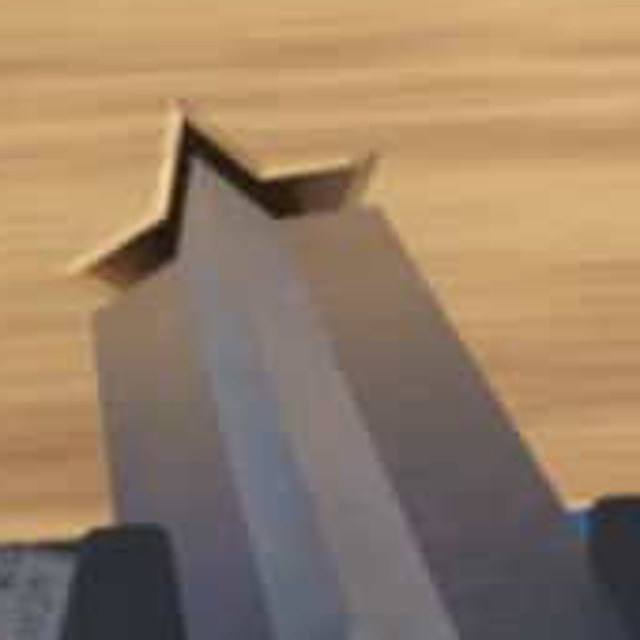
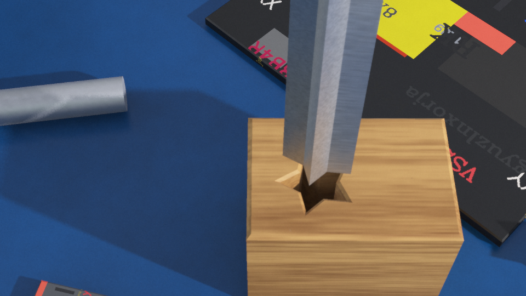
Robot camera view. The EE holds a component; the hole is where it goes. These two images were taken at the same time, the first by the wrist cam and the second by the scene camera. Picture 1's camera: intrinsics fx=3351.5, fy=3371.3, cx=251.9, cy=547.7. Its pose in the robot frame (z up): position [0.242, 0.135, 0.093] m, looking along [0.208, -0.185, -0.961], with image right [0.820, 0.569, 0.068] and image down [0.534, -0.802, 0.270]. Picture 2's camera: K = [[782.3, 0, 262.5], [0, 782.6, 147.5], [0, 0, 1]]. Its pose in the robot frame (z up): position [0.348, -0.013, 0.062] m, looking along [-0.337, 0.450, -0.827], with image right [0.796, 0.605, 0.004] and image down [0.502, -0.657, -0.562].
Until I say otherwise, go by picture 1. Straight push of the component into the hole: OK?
Yes. It's lined up and straight, so push it straight in.
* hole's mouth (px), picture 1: [238, 264]
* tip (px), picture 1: [251, 306]
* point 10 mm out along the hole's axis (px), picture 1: [246, 291]
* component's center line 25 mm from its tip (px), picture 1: [279, 385]
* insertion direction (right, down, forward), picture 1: [-0.07, -0.27, 0.96]
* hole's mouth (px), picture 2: [316, 181]
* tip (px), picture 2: [319, 155]
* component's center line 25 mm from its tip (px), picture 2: [325, 106]
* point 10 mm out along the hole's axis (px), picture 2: [318, 164]
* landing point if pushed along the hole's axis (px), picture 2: [316, 181]
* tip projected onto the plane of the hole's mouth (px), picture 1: [237, 265]
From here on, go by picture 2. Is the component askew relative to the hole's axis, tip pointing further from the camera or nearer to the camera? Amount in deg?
0 degrees
